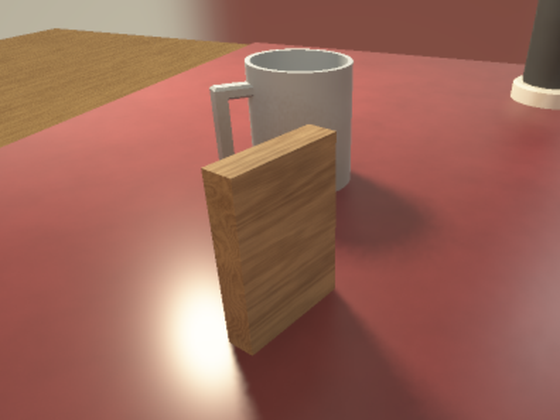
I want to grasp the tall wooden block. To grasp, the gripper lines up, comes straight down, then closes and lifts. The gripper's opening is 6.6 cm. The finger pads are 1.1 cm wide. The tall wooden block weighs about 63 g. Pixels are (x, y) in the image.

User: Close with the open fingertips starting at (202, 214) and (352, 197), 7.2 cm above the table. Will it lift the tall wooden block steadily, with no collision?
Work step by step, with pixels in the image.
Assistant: Way in: clear.
The fingers overlap it by 2.1 cm from their tips.
Width at the pads: 3.8 cm
Once gripped, the pads press on it head-on.
Weight: about 63 g
Center of mass: (280, 239), 2.0 cm horizontally from the middle of where it's gripped
The pads can hold that.
Answer: Yes.
